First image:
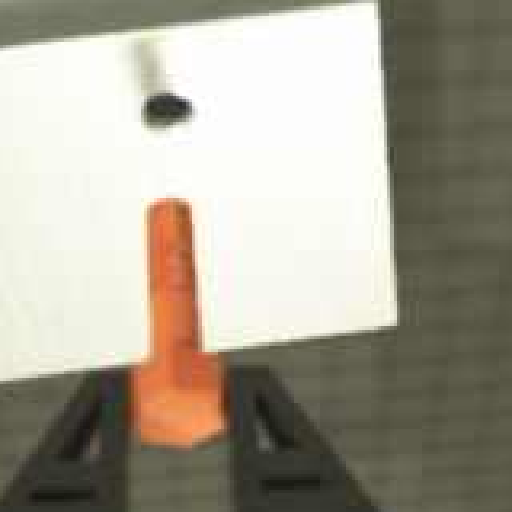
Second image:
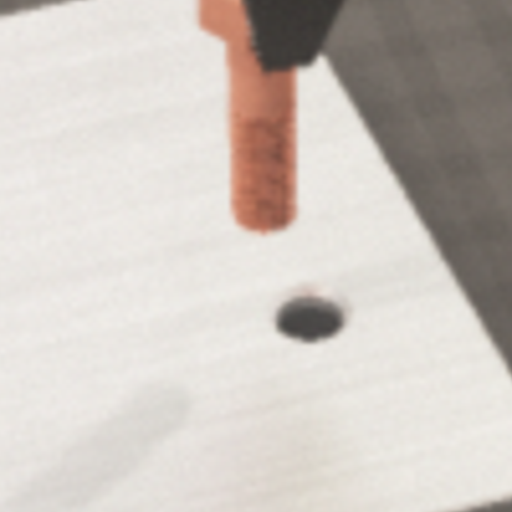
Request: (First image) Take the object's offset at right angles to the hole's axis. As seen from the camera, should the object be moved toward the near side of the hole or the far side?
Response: near
